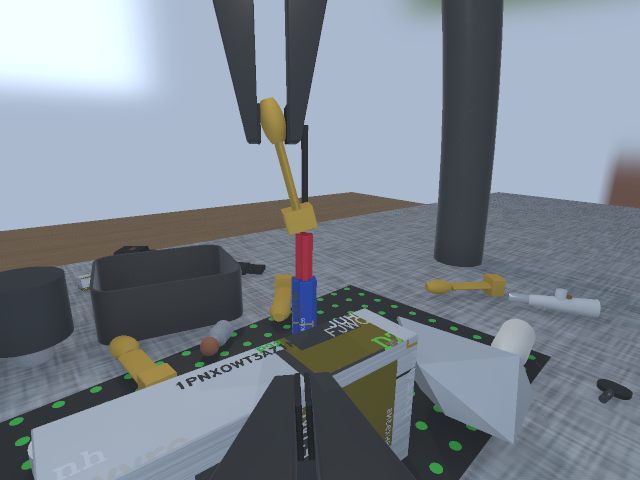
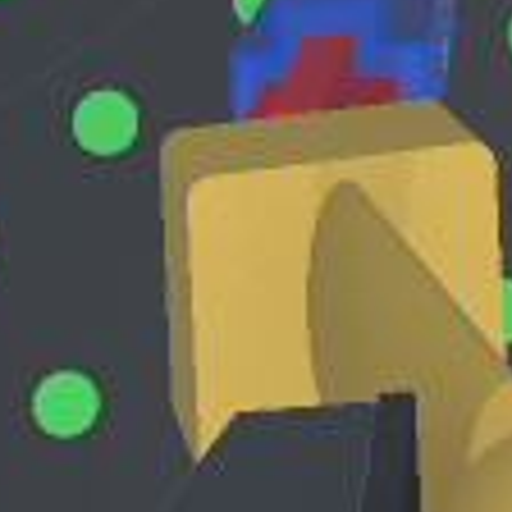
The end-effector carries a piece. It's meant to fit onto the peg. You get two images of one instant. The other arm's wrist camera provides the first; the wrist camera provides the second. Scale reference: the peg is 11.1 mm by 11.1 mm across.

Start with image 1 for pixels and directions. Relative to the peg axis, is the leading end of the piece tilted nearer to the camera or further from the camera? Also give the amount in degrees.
1° further
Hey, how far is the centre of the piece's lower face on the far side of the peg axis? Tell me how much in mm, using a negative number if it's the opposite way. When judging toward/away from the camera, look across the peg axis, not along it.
3.6
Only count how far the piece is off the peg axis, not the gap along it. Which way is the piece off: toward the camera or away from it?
Away from the camera, 3.6 mm.
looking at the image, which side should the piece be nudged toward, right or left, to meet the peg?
right
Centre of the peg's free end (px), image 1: [304, 233]
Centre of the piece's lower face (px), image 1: [301, 228]
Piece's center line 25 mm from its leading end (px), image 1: [291, 192]
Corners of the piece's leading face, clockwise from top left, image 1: [286, 229], [313, 221], [318, 227], [289, 235]
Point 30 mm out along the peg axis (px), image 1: [304, 188]
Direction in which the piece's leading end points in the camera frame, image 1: [0.24, 0.93, 0.28]
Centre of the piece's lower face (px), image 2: [311, 257]
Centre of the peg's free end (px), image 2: [297, 192]
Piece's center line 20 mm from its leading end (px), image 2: [367, 340]
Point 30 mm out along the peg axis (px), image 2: [250, 314]
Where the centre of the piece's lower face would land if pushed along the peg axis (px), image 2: [314, 246]
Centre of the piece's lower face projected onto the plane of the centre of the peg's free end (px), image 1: [301, 232]
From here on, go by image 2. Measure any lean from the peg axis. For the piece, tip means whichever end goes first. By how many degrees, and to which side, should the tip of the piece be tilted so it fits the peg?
15° to the right
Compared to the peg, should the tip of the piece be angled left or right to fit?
Right.
